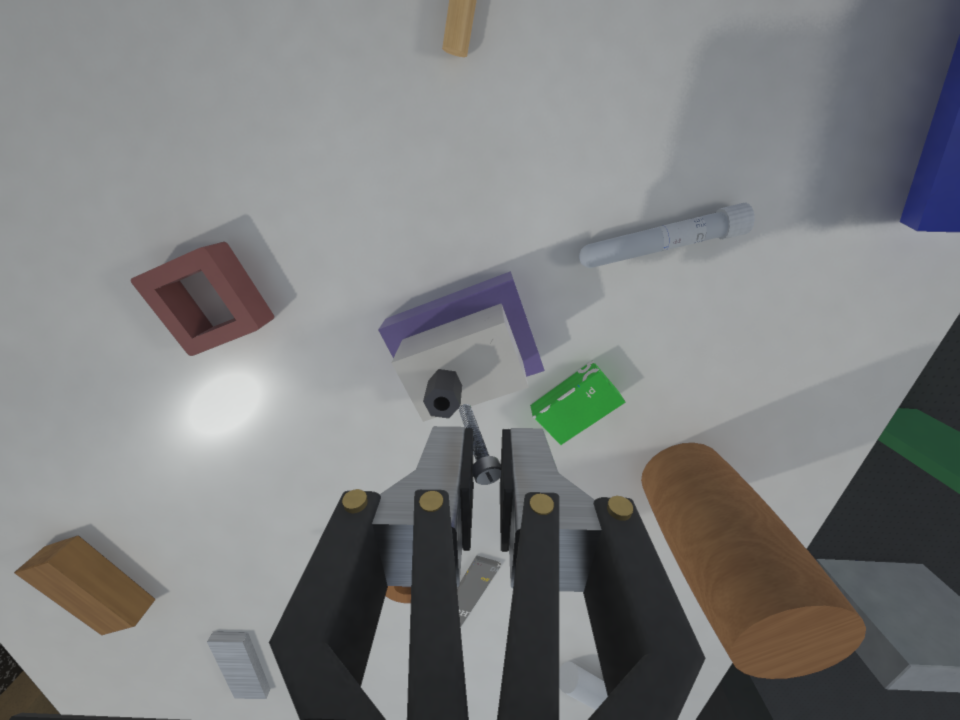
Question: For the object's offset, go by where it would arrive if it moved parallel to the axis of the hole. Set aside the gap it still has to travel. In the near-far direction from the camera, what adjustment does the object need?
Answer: Move it farther from the camera.
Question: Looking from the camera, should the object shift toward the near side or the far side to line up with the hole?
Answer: Far side
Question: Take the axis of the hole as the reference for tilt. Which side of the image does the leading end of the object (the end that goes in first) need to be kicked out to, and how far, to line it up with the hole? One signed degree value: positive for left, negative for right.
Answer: -18°
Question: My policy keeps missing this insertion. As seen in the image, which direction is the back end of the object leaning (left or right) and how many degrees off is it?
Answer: Right, 18 degrees
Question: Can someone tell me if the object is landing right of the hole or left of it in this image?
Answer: It's landing right of it.
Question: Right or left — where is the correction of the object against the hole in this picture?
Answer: Left
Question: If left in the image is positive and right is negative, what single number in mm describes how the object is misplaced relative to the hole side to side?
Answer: -7.2 mm
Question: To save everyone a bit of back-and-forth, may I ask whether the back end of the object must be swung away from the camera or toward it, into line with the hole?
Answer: Toward
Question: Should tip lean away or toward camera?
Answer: away
